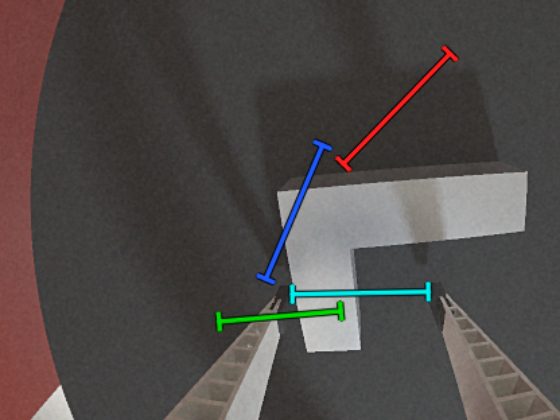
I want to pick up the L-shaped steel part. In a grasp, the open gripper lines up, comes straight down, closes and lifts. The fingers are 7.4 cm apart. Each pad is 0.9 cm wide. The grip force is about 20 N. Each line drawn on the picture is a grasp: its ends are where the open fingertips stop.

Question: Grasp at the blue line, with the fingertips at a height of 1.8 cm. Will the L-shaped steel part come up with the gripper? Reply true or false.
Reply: false
